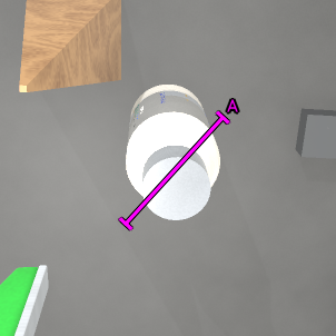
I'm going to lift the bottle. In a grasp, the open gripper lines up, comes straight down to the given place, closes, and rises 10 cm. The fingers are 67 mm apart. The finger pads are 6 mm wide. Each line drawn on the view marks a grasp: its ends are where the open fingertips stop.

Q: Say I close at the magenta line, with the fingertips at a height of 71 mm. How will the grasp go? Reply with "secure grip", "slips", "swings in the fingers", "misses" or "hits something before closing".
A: secure grip
